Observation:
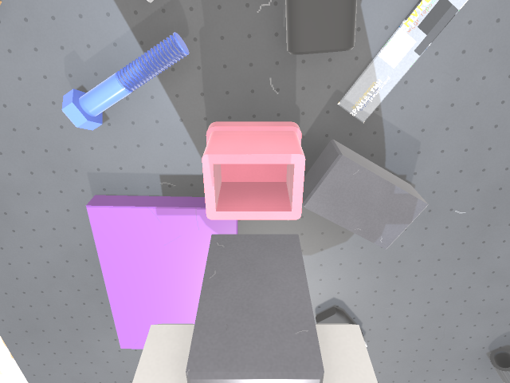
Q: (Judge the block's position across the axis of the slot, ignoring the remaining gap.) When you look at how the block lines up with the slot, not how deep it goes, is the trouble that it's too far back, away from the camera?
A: Yes
